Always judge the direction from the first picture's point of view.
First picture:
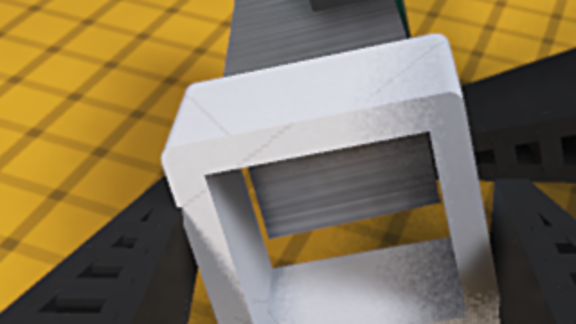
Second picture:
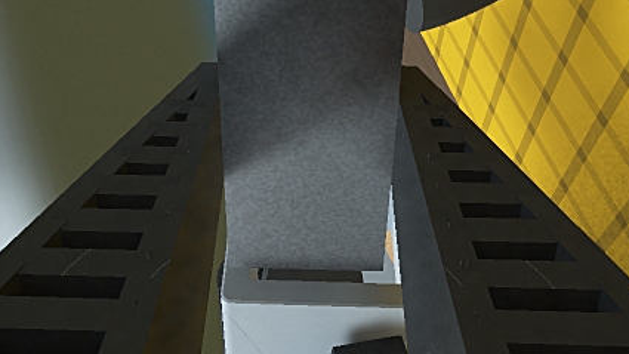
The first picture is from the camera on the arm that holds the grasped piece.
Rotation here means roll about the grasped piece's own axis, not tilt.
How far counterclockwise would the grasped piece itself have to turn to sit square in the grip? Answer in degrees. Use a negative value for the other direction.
-13

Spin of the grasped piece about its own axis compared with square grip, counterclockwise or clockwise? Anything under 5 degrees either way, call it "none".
counterclockwise

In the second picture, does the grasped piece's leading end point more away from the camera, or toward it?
toward
